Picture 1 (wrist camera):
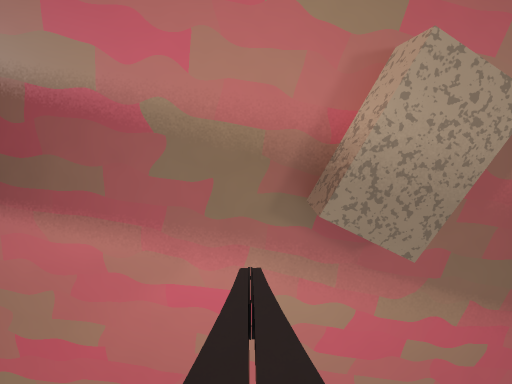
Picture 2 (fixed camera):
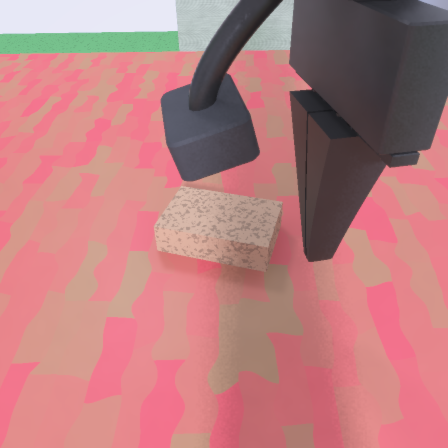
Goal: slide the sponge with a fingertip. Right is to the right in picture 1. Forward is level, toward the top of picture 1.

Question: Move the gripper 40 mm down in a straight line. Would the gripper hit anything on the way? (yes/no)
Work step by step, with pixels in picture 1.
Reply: Path of the gripper's tip: (250, 281) to (249, 242)
Height above the table: 48 mm to 8 mm
Nothing is in the way.
Answer: no
